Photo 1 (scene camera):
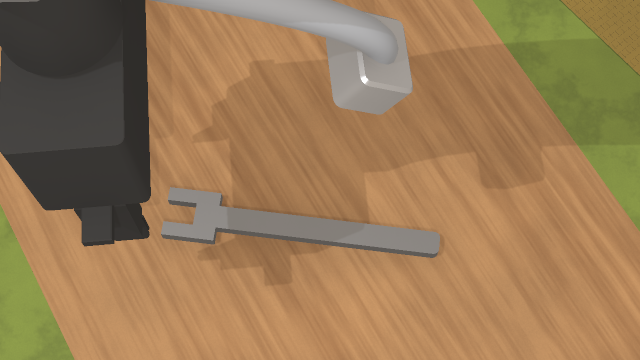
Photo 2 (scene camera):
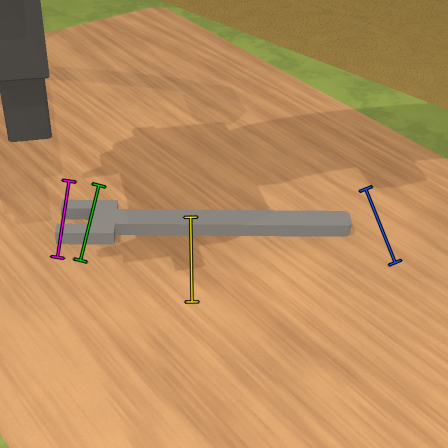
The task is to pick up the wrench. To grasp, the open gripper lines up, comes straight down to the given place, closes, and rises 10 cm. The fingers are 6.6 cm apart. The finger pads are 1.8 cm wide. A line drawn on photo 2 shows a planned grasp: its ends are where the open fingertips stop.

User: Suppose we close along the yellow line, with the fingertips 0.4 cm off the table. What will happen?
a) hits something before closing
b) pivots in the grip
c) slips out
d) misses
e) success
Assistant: a
